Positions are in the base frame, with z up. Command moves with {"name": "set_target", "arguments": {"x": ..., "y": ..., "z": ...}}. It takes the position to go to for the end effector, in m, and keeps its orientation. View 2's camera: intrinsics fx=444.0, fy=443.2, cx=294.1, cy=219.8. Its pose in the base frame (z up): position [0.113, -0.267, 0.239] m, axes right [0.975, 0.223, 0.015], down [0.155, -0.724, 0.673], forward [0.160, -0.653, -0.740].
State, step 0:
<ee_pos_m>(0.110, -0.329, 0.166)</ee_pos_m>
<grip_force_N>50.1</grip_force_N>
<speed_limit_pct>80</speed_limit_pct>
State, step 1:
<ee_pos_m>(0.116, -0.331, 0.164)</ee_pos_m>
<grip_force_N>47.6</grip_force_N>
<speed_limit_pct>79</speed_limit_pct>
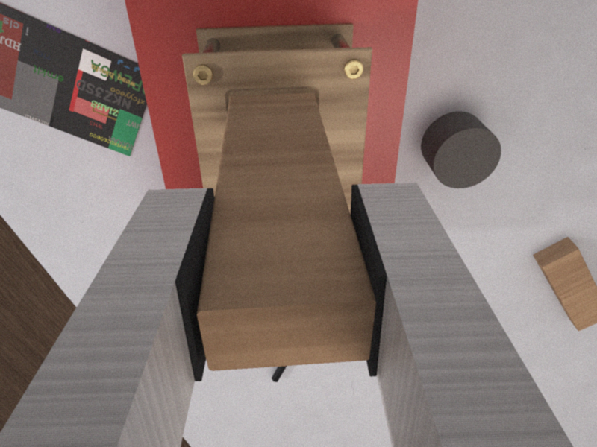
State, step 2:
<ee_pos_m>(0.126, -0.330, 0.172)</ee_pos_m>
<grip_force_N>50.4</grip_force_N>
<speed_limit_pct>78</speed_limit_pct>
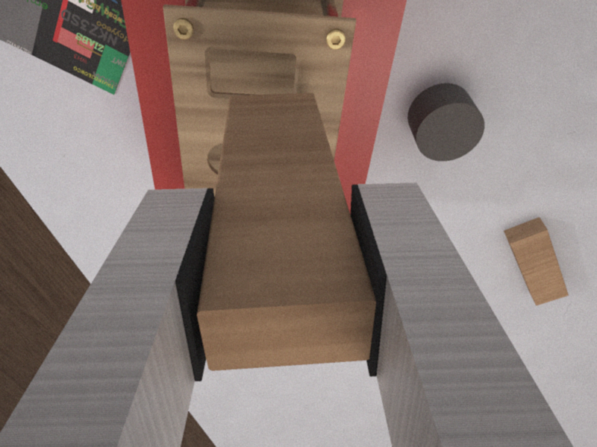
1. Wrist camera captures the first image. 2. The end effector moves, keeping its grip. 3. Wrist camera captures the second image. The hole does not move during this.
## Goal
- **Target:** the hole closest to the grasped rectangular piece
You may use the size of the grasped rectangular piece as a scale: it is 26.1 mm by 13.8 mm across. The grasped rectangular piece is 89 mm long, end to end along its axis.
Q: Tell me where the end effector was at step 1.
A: (0.116, -0.331, 0.164)
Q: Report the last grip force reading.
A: 50.4 N
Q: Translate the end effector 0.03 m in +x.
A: {"name": "set_target", "arguments": {"x": 0.156, "y": -0.330, "z": 0.172}}
